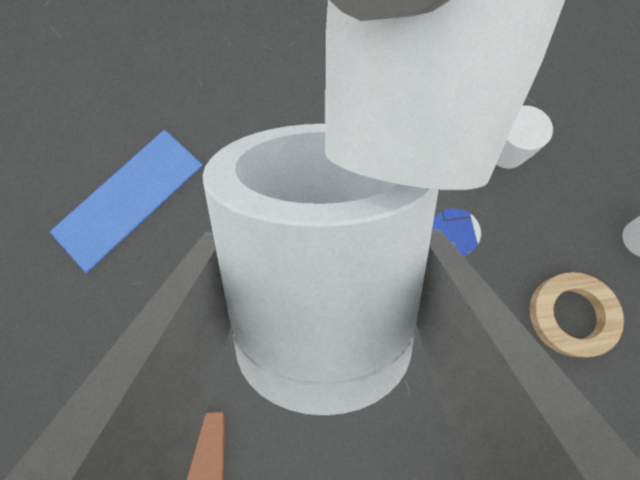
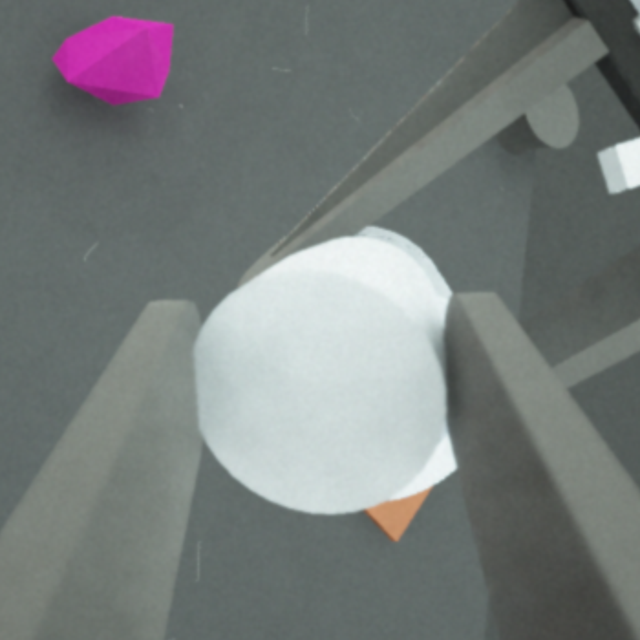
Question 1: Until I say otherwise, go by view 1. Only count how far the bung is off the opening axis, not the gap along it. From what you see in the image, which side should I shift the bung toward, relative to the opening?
The left

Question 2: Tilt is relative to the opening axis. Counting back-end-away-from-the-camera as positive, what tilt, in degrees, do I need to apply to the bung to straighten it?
-11 degrees

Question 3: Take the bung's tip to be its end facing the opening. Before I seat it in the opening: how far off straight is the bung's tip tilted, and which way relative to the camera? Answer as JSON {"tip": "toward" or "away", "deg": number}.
{"tip": "toward", "deg": 11}

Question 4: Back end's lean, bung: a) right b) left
a

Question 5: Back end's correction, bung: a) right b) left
b

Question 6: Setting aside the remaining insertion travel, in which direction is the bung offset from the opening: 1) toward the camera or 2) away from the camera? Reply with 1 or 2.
1

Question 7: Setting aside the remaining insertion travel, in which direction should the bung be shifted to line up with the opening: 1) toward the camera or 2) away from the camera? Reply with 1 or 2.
2

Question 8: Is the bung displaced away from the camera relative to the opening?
No
